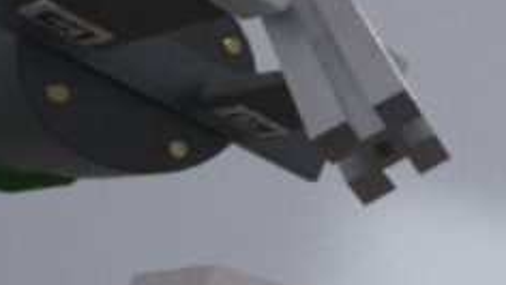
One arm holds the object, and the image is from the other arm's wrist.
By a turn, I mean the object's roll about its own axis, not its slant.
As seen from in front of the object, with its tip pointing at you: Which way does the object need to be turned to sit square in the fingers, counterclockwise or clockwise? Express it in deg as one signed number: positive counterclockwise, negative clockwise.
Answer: 21

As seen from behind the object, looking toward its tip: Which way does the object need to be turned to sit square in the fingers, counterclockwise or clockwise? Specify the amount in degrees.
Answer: clockwise, 21°

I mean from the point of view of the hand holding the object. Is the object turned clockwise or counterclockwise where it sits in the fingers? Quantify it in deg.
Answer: counterclockwise, 21°
